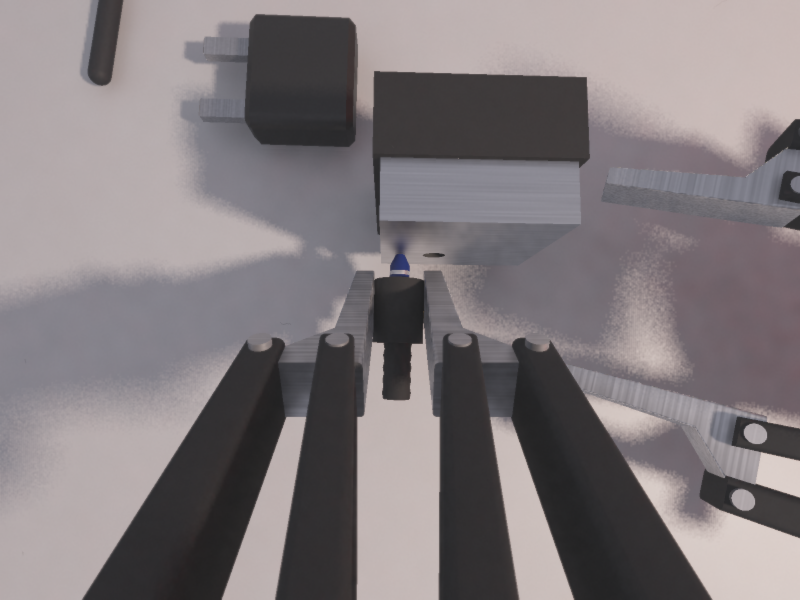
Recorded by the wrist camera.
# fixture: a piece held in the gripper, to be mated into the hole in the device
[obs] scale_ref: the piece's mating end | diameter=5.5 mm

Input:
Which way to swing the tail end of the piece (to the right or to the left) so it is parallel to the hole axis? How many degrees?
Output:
right, 1.0 degrees
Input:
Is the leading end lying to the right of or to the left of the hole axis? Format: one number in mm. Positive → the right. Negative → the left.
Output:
-9
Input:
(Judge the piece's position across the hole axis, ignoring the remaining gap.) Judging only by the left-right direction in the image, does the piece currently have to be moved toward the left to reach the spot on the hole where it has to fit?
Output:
No
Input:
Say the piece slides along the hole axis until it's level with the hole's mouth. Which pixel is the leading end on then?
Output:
[400, 254]
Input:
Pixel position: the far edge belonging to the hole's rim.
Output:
[433, 257]
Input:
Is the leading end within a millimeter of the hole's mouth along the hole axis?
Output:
yes
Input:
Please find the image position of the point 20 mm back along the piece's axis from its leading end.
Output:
[398, 326]
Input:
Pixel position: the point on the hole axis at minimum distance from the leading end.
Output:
[433, 255]
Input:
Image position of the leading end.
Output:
[400, 254]
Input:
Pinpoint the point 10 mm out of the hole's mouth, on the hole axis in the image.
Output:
[433, 290]
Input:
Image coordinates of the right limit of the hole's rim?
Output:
[445, 255]
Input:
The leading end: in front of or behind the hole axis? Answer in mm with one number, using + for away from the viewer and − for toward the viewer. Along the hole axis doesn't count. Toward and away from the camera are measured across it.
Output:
-1
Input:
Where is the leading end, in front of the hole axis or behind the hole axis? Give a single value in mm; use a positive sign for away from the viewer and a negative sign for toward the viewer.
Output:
-1
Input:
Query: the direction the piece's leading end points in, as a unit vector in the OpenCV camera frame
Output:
[0.03, -0.99, 0.11]
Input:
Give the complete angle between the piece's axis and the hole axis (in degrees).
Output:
1.0 degrees
